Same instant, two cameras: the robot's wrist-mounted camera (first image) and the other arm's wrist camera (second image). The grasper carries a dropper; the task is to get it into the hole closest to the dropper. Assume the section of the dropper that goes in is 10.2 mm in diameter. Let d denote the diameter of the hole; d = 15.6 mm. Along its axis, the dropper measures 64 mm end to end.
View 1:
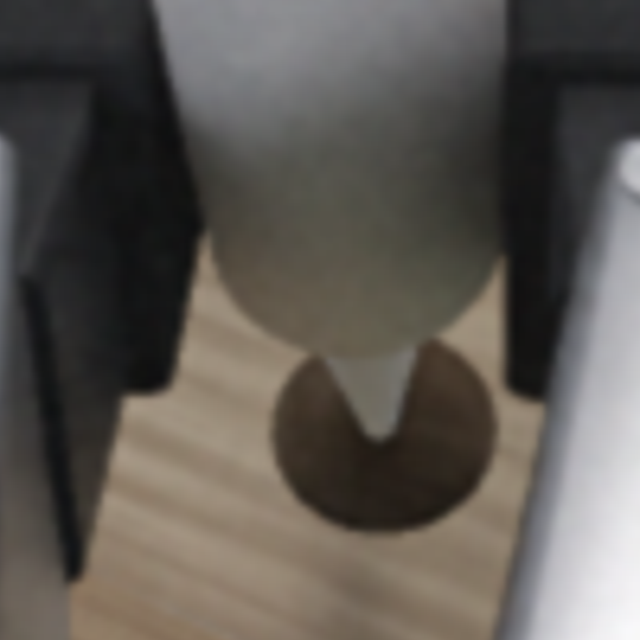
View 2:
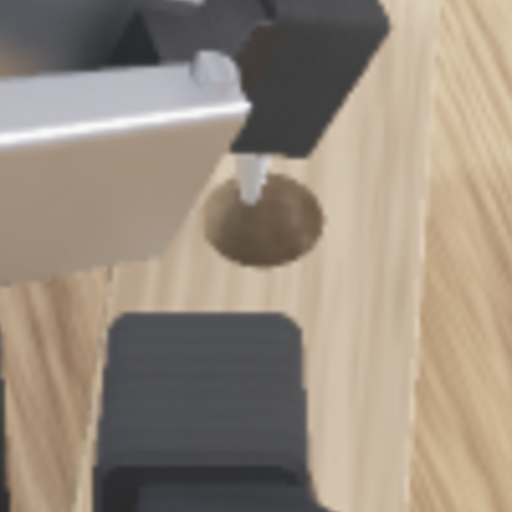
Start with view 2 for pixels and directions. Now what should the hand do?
It's lined up and straight, so push it straight in.
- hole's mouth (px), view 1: (383, 429)
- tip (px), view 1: (379, 423)
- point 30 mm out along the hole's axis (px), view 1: (360, 216)
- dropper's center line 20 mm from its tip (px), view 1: (363, 283)
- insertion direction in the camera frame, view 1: [0.00, 0.57, 0.82]
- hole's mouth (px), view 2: (262, 219)
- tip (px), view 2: (249, 197)
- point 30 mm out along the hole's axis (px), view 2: (268, 53)
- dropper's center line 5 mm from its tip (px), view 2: (250, 171)
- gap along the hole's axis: 4.8 mm
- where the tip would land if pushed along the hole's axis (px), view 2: (249, 222)
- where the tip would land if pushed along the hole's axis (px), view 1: (382, 452)
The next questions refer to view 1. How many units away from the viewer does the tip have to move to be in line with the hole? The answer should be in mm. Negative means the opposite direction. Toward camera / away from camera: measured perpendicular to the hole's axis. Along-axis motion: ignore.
1.7
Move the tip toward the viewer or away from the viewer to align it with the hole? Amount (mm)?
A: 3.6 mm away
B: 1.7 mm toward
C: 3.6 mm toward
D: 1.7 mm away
D
